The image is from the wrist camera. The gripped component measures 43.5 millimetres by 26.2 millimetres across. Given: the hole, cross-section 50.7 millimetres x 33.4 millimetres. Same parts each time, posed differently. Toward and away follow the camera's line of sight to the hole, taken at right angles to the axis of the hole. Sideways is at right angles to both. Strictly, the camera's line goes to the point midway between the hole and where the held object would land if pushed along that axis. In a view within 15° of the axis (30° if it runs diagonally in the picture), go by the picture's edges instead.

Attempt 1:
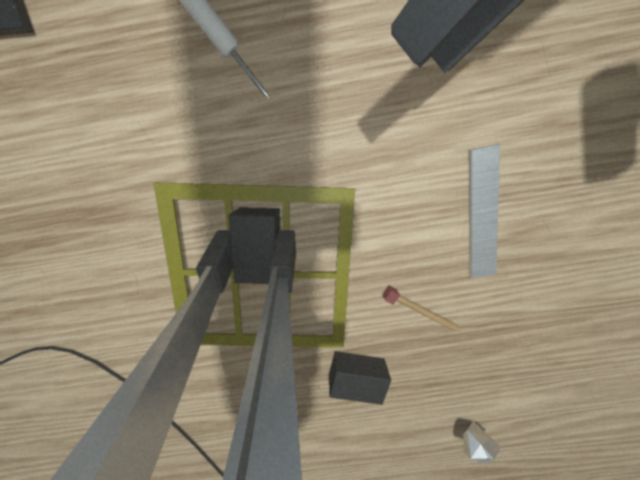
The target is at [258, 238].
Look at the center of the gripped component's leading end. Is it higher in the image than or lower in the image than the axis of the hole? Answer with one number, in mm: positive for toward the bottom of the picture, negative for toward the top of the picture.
0.1
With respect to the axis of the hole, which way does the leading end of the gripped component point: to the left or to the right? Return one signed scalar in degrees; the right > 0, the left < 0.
0
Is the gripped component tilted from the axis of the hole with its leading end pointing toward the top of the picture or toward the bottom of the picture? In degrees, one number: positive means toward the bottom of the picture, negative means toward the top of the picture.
0
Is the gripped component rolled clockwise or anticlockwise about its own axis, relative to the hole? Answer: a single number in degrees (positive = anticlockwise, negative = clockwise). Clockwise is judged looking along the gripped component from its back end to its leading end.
0

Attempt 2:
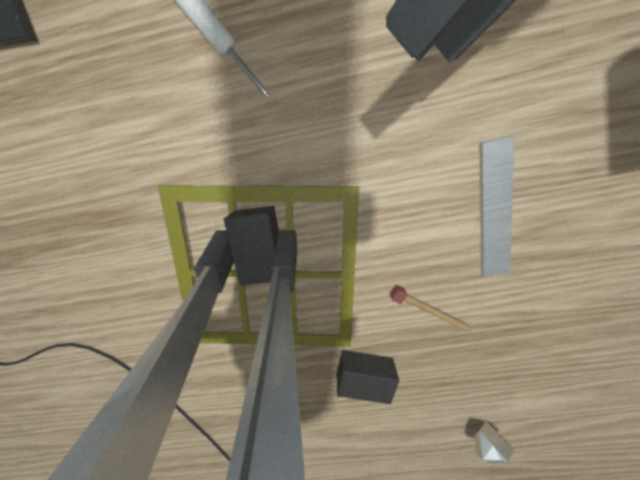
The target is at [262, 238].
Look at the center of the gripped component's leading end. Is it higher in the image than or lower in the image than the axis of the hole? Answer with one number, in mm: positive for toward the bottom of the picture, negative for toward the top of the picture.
-0.1
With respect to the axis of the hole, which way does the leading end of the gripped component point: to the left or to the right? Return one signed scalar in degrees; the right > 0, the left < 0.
-2
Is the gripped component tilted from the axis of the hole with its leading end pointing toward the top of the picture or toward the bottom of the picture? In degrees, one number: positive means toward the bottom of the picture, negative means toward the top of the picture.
2
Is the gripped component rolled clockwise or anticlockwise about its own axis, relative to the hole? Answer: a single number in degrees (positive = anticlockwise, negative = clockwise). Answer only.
7

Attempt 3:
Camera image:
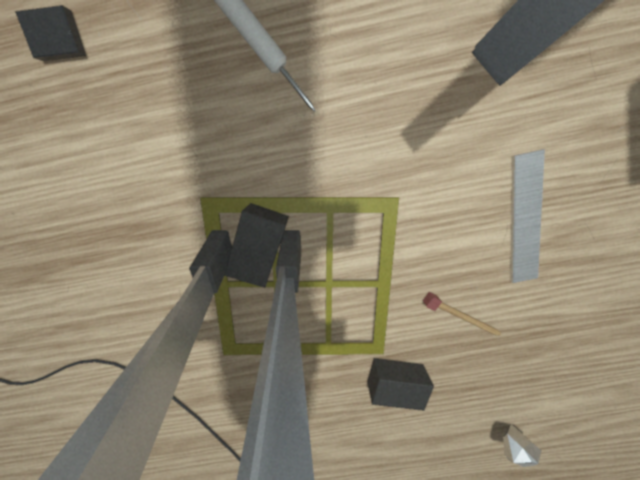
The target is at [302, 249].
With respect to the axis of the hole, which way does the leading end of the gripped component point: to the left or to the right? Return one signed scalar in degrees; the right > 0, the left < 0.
-1
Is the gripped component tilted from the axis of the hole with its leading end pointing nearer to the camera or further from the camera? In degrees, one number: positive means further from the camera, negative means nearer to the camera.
0
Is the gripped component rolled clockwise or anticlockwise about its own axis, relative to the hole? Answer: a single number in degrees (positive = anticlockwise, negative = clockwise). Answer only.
-20

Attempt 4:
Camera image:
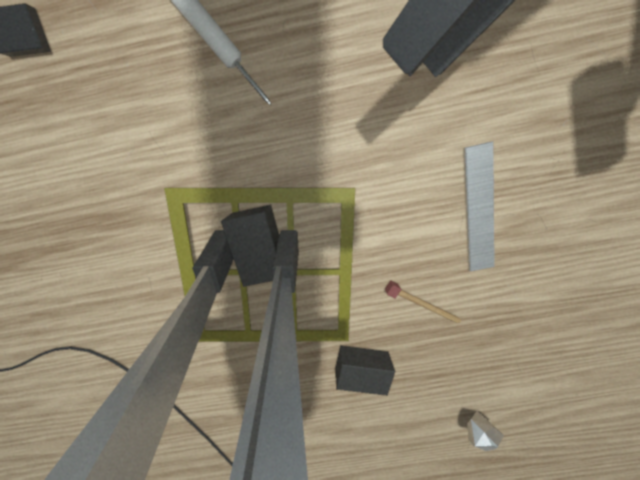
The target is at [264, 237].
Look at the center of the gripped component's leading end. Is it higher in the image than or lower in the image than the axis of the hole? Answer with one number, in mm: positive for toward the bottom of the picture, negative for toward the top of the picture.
-2.7
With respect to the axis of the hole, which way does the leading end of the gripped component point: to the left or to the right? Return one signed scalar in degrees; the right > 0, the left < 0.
0
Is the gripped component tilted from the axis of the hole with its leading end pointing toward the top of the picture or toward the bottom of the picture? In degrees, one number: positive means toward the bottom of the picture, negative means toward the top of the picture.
0
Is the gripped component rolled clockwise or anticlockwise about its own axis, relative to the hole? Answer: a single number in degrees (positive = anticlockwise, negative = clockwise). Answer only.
12

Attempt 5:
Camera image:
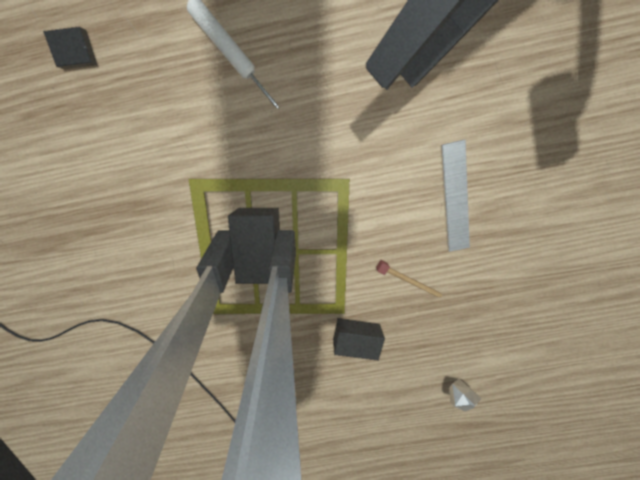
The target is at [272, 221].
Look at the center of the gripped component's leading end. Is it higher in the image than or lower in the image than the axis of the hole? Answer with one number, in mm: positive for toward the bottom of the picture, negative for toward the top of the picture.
0.0
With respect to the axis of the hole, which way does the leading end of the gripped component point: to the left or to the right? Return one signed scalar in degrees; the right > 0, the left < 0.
0
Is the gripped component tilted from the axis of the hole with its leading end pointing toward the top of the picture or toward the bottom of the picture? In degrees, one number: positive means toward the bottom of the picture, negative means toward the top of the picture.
0
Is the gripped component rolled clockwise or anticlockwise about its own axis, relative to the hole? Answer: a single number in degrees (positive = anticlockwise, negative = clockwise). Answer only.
0

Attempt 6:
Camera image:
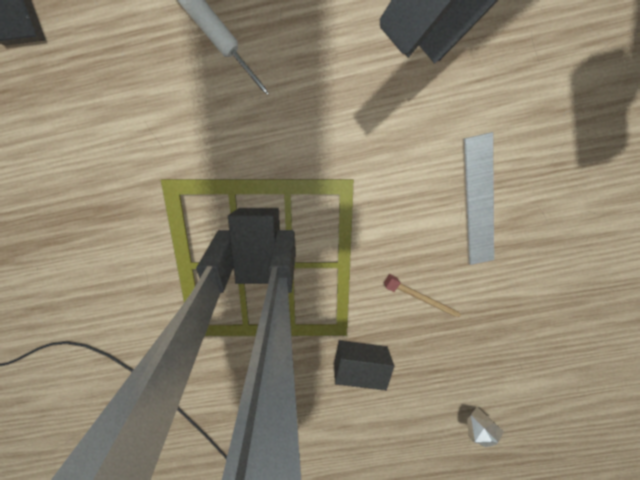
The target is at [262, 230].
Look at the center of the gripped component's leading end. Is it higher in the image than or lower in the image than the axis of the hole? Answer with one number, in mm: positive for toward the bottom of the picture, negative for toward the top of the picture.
3.1
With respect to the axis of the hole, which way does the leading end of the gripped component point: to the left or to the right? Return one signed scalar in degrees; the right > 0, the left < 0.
0
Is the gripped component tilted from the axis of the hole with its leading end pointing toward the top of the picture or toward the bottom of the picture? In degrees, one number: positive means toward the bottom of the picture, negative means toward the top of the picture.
0
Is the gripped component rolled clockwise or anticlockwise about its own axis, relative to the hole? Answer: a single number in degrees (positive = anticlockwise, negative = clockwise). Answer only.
0

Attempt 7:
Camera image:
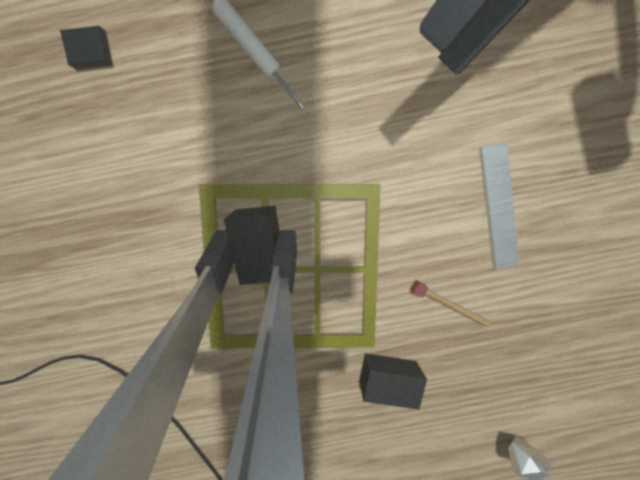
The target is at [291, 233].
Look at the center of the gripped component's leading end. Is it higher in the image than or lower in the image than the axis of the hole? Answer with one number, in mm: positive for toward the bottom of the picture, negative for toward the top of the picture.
1.1
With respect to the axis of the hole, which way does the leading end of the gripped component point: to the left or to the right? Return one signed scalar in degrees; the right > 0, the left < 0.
1
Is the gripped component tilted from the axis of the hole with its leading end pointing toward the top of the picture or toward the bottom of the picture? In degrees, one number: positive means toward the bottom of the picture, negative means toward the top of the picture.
-13
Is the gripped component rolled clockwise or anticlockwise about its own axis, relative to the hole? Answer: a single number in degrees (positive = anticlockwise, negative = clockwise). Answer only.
5

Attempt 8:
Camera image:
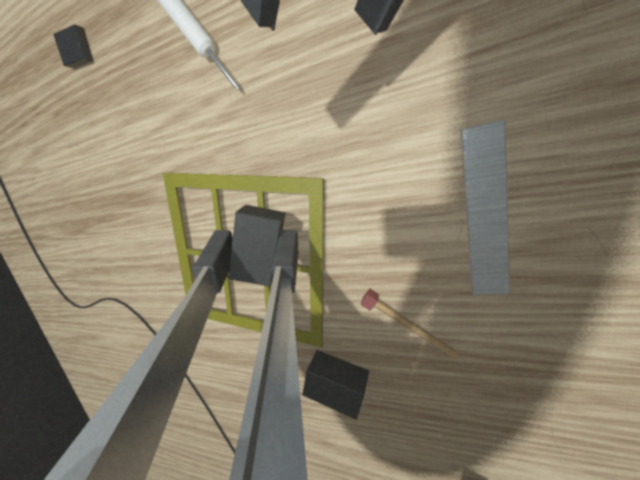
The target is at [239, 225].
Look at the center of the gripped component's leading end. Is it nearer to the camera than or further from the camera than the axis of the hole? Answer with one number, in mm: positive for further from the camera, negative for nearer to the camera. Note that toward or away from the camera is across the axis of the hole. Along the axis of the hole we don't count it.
-18.2
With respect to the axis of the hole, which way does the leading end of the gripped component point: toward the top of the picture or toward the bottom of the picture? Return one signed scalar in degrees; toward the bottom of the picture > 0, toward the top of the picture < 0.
-9
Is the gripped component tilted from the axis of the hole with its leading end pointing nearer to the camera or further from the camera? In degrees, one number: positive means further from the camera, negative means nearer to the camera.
18
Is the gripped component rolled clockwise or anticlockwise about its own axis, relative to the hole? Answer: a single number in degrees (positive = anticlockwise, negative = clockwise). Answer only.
-12
